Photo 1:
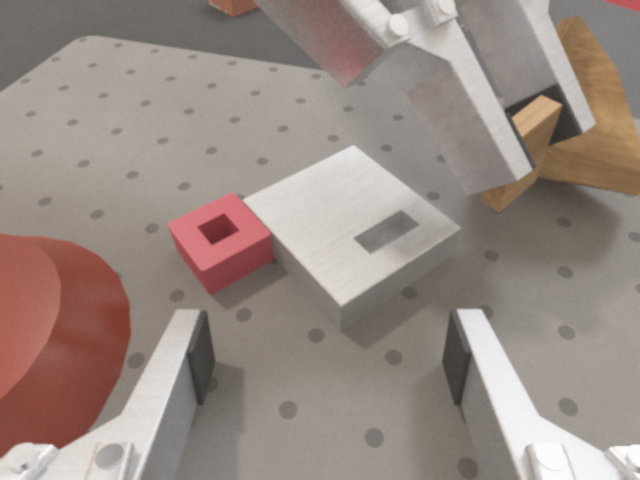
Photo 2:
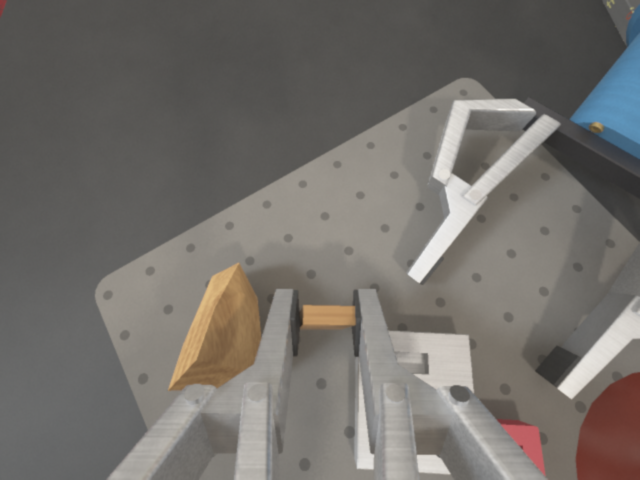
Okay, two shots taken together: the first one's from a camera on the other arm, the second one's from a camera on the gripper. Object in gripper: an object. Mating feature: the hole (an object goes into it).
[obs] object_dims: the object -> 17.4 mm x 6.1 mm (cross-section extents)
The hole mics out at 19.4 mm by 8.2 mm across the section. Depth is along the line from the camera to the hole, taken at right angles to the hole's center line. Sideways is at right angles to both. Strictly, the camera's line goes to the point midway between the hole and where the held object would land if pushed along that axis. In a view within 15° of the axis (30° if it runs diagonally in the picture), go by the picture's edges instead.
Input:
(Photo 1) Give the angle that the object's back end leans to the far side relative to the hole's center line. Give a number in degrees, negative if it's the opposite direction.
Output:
-7
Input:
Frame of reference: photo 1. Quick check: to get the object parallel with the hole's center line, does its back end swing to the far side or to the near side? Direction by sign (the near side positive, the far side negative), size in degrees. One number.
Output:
-7
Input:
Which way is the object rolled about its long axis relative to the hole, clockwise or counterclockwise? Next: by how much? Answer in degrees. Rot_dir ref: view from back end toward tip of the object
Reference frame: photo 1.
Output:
counterclockwise, 3 degrees
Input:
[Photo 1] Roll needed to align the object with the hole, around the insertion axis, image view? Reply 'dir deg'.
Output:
cw 3
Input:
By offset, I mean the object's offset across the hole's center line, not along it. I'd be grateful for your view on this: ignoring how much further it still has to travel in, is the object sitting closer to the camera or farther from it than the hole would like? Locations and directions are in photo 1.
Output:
farther
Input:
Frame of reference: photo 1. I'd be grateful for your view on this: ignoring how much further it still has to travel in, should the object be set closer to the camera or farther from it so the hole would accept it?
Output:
closer
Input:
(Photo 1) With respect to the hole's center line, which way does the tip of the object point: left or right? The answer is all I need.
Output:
right
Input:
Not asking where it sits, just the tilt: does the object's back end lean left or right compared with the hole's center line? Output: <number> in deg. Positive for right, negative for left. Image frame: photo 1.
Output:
-4
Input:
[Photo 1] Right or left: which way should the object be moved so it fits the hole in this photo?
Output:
left
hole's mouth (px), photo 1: (386, 231)
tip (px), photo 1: (508, 191)
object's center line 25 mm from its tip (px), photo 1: (527, 126)
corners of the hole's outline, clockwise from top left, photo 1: (352, 238), (401, 209), (420, 224), (371, 255)
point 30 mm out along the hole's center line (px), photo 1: (398, 149)
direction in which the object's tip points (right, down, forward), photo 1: [0.13, 0.59, 0.80]
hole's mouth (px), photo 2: (404, 362)
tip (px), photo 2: (319, 321)
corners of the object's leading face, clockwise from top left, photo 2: (298, 313), (340, 314), (340, 329), (298, 329)
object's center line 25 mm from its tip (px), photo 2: (328, 315)
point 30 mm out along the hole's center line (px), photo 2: (425, 365)
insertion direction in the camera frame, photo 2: [0.02, 0.32, 0.95]
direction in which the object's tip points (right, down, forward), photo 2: [-0.12, 0.31, 0.94]
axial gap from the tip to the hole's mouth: 6.4 mm
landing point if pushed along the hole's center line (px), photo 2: (319, 322)
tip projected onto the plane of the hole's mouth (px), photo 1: (502, 206)
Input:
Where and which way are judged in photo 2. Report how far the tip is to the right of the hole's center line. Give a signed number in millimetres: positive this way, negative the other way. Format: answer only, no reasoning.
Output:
-34.6
